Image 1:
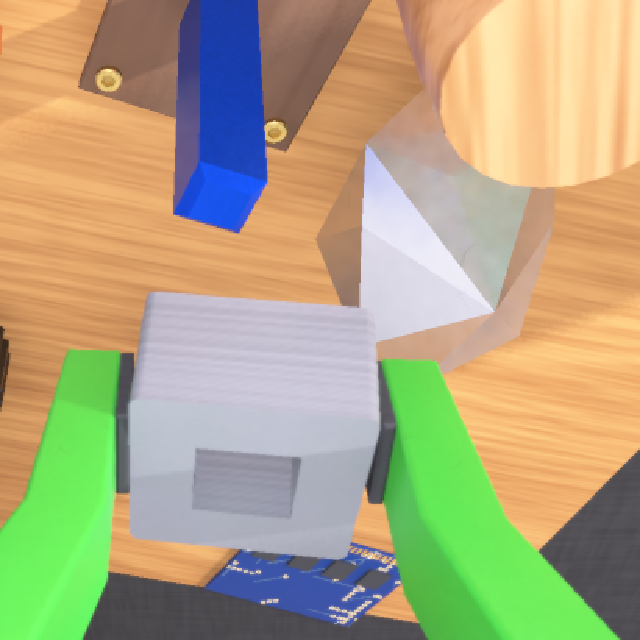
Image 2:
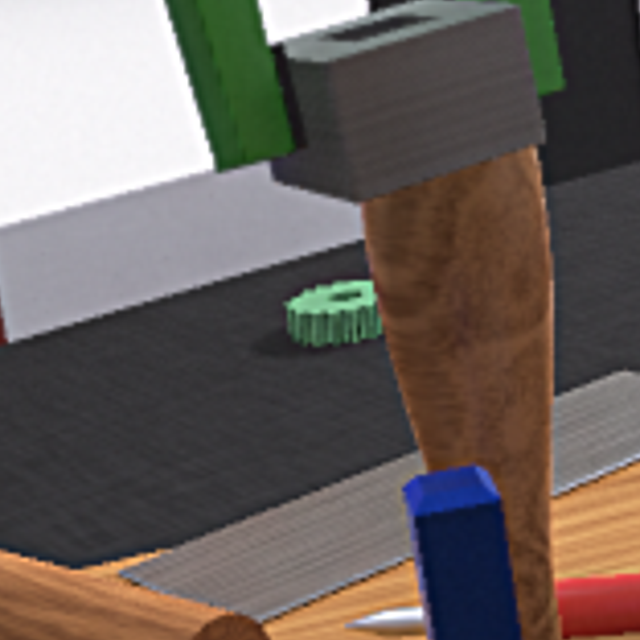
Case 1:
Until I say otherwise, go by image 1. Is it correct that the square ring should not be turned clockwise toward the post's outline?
No
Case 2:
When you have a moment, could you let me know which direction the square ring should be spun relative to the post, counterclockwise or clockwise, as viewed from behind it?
Clockwise
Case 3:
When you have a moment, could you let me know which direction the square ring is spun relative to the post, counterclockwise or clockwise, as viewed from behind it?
Counterclockwise
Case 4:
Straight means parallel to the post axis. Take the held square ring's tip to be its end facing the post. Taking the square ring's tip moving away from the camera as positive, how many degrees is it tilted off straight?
2°
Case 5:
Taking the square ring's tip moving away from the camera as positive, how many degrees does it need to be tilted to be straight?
-2°
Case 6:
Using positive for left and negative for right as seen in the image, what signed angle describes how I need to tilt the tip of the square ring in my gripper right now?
4°
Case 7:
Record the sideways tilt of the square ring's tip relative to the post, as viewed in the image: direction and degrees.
Right, 4°
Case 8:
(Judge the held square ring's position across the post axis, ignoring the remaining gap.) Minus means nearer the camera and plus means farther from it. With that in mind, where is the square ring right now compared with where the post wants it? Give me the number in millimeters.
-6.0 mm
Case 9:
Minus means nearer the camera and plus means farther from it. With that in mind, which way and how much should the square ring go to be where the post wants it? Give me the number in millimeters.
+6.0 mm
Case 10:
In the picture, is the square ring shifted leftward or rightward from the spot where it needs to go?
It's shifted rightward.
